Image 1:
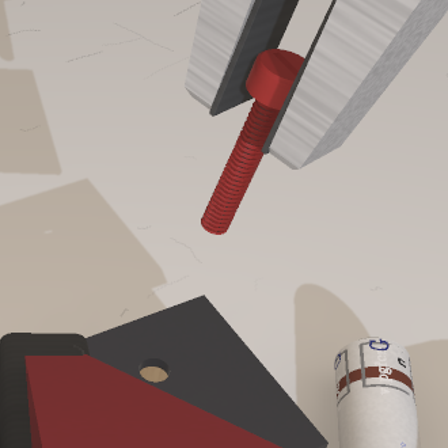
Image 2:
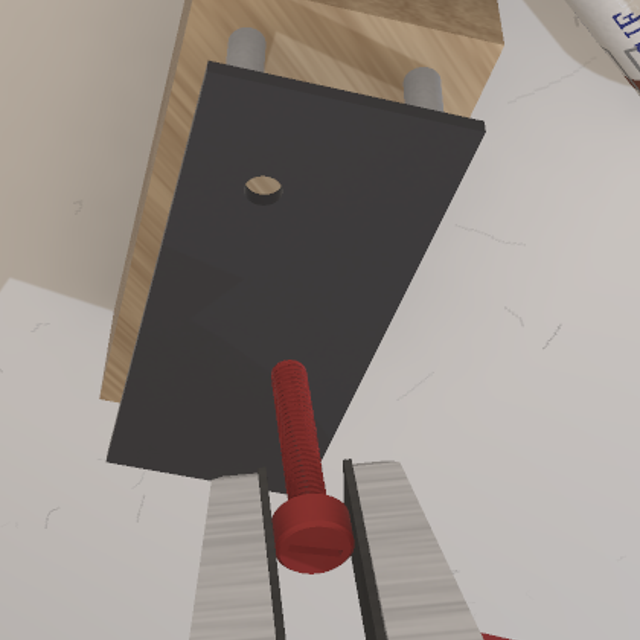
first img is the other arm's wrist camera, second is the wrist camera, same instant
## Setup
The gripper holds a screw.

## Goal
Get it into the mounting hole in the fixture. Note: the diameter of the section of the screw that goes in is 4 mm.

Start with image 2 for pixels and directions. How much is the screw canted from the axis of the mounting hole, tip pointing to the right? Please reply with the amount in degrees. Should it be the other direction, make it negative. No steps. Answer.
-7
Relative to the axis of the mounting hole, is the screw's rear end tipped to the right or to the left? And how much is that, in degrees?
7° right
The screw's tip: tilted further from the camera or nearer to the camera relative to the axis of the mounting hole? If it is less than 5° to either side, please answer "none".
further
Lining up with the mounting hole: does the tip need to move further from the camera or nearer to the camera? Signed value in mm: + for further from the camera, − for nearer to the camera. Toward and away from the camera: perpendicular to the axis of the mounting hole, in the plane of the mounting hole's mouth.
2.8
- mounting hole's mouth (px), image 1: x=154, y=369
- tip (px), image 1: x=213, y=225
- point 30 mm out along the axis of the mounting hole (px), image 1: x=175, y=234
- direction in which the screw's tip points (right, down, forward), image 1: [-0.18, 0.66, 0.73]
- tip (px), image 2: x=288, y=372
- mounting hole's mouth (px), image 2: x=263, y=191
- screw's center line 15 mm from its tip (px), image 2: x=302, y=469
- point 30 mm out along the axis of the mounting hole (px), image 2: x=252, y=366
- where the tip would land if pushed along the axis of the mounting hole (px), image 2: x=294, y=175
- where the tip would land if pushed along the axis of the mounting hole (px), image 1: x=184, y=376
